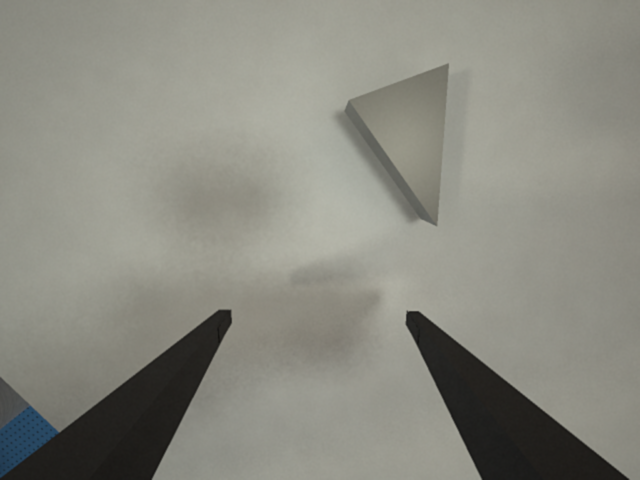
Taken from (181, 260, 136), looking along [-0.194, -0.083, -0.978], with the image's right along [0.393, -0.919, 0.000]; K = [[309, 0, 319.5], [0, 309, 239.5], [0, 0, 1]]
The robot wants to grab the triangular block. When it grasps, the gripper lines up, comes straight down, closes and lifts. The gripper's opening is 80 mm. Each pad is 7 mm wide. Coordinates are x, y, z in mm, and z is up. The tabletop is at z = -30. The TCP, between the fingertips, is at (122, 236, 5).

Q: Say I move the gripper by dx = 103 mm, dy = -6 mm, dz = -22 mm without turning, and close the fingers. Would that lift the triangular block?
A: Yes.

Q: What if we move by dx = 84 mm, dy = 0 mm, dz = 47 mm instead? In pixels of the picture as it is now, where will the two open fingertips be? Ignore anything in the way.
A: (290, 121) and (602, 124)

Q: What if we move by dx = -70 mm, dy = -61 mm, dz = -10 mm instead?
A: (298, 455) and (443, 456)

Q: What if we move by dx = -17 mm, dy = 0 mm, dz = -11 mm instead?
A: (226, 334) and (384, 336)

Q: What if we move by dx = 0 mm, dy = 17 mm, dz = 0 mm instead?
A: (196, 302) and (372, 303)
